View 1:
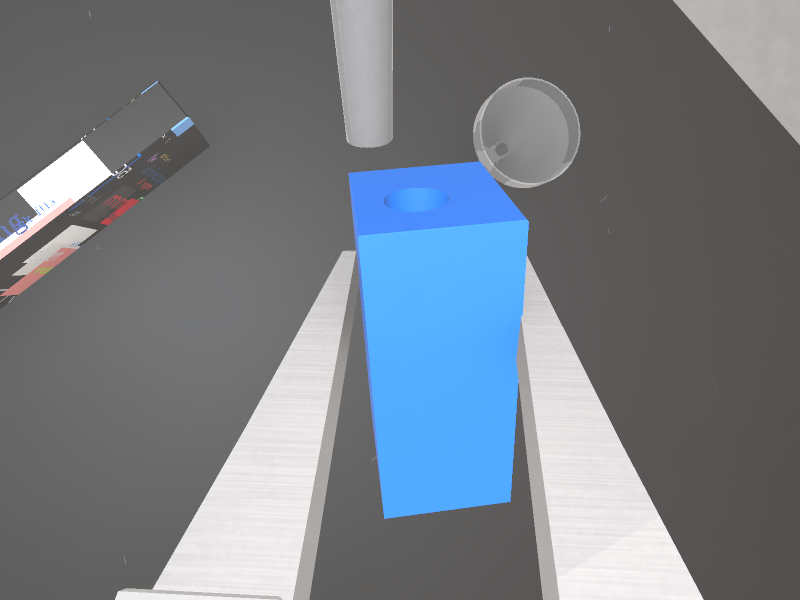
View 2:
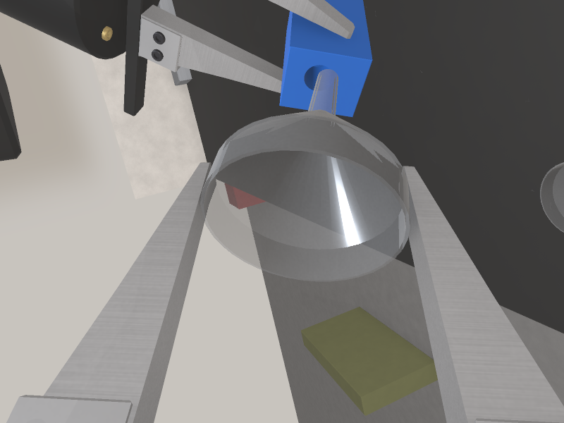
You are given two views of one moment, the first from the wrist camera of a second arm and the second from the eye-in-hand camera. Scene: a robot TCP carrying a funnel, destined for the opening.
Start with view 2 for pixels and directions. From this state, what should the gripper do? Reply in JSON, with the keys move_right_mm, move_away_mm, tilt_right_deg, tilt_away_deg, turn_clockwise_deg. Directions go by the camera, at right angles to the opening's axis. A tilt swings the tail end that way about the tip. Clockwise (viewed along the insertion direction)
{"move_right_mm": -3.0, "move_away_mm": 5.9, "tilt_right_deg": 7, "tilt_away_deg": 1, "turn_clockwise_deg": 0}
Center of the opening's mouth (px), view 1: [416, 199]
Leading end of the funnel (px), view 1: [369, 138]
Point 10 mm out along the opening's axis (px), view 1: [414, 134]
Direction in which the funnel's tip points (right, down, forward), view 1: [0.02, 0.80, 0.60]
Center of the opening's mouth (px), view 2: [318, 78]
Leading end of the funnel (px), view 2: [327, 78]
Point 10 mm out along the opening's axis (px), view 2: [318, 95]
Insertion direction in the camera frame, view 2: [0.05, -0.77, 0.64]
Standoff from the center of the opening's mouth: 9 mm
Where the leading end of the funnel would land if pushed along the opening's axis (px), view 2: [327, 62]
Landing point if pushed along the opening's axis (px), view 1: [374, 199]
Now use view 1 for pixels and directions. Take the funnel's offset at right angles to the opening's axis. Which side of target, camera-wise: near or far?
Far.
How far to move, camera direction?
1 mm toward the camera.
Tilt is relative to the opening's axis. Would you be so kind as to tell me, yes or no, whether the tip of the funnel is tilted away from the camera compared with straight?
Yes
